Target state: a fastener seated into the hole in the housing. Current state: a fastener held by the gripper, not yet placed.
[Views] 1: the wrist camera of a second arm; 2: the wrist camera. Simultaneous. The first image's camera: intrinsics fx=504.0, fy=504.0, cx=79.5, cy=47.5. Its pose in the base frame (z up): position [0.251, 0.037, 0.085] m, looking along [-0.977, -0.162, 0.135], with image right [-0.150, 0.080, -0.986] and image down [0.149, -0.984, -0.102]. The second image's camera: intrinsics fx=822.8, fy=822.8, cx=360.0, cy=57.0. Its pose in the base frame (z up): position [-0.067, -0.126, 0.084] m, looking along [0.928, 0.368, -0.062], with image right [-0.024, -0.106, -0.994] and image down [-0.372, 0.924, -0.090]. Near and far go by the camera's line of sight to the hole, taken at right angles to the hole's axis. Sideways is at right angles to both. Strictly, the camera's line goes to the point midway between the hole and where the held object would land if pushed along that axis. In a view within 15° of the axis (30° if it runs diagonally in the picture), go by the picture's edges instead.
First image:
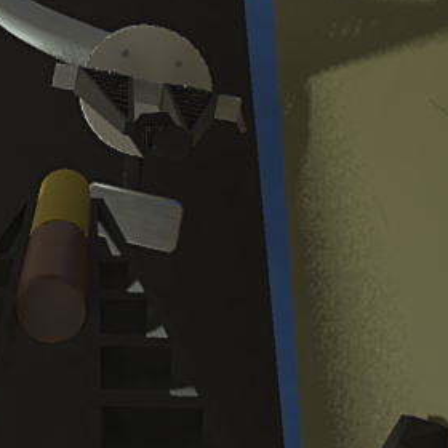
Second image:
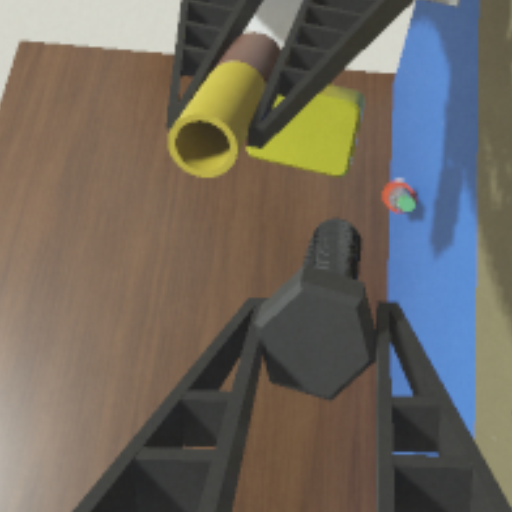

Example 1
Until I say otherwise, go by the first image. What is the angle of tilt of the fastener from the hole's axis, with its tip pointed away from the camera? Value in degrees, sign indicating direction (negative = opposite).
-16
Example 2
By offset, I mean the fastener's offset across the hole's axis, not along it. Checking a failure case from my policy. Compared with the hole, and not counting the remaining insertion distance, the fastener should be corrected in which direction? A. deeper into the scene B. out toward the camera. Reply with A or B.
A
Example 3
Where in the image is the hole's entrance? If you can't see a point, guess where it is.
(65, 192)
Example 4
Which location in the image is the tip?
(172, 143)
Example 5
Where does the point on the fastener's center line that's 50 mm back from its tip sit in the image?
(154, 135)
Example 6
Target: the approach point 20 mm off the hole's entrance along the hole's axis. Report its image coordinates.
(68, 168)
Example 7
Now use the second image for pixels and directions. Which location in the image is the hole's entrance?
(202, 146)
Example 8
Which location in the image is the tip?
(336, 242)
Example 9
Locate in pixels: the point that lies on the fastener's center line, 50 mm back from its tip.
(317, 334)
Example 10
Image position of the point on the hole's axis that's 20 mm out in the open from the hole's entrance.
(175, 190)
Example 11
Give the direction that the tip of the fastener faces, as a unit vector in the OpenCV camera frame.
[0.04, -0.09, 1.00]
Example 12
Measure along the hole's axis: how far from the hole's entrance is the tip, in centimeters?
0.16 cm
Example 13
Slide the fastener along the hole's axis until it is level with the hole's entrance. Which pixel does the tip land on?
(337, 238)
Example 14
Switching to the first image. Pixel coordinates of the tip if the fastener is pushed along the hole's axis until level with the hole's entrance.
(173, 144)
